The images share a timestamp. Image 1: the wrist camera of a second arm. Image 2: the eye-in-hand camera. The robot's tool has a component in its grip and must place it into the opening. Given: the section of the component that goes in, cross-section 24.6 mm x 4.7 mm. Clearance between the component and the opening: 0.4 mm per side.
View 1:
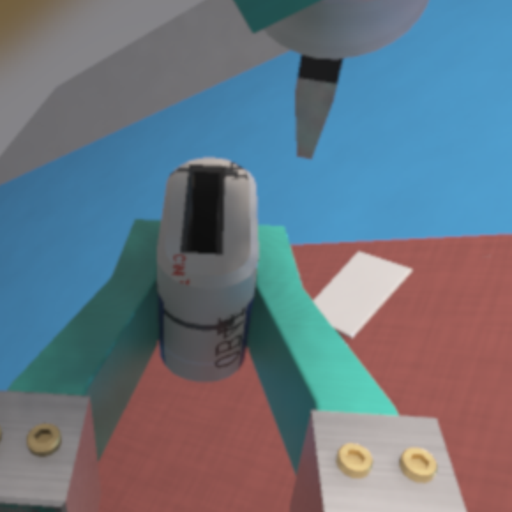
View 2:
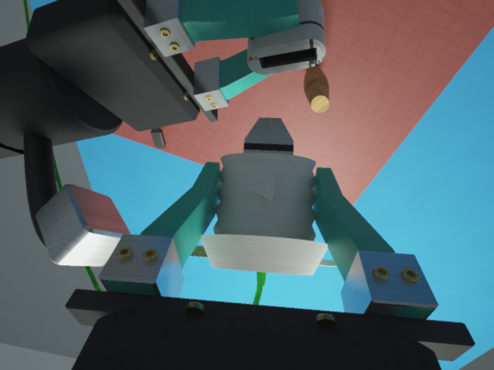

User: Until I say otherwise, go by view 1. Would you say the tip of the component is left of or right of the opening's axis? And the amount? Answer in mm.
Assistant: 16 mm right

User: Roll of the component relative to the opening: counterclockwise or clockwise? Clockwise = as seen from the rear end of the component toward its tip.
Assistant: clockwise

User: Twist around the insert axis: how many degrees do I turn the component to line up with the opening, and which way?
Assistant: 12.9°, counterclockwise

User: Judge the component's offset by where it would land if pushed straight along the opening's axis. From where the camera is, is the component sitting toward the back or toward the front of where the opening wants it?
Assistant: front

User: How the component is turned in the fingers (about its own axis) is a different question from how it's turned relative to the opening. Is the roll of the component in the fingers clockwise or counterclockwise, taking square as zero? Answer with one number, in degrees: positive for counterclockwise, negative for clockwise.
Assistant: 0.0

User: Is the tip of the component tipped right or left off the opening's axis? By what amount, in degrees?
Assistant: 0.9 degrees left
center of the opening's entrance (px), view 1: (204, 205)
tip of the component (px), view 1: (309, 137)
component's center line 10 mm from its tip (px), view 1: (322, 75)
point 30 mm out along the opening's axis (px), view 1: (211, 52)
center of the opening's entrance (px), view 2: (287, 58)
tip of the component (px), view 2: (270, 118)
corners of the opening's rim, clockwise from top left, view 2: (261, 59), (314, 49), (315, 58), (263, 67)
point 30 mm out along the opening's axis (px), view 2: (288, 112)
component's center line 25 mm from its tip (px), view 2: (267, 163)
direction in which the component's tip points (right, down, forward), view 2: [0.07, -0.96, 0.28]
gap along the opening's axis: 23 mm
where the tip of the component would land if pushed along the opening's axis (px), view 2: (270, 82)
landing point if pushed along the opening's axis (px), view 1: (290, 249)

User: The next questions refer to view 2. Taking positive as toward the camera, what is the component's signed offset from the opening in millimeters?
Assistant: -17 mm
